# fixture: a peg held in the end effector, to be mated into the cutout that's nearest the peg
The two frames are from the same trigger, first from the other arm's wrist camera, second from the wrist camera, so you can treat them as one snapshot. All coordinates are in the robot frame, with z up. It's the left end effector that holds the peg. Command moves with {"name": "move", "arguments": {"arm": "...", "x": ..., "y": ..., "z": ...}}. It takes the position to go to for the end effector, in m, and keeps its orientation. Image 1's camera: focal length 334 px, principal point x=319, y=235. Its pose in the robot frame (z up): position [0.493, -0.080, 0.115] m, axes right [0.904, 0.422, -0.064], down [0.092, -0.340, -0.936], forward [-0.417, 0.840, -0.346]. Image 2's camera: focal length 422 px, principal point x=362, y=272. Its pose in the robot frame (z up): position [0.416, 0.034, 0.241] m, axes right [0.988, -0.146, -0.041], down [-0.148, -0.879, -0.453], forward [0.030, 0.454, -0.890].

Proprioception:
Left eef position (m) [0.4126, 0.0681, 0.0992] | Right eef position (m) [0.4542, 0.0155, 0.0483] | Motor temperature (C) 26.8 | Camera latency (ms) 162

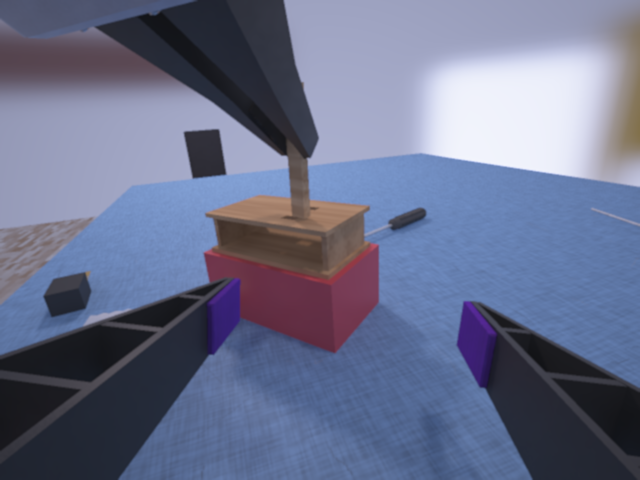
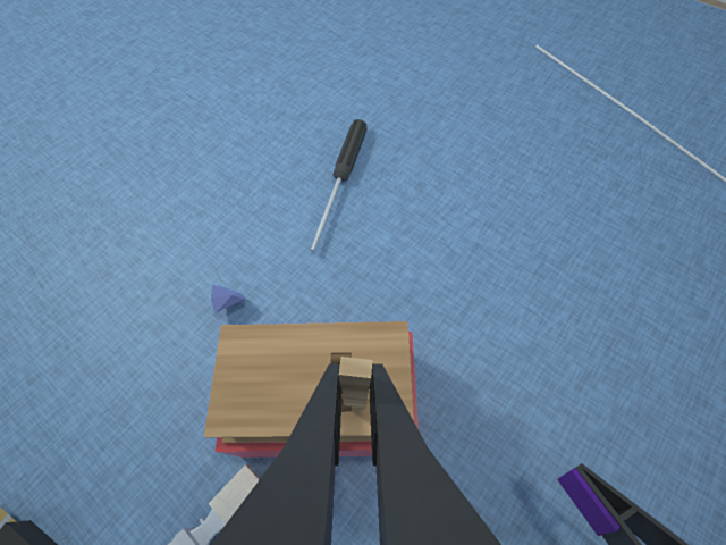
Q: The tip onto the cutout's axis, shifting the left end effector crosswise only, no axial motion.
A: {"name": "move", "arguments": {"arm": "left", "x": 0.4061, "y": 0.0677, "z": 0.0992}}
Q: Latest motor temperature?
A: 26.8 C
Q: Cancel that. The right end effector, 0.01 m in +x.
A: {"name": "move", "arguments": {"arm": "right", "x": 0.4642, "y": 0.0155, "z": 0.0483}}
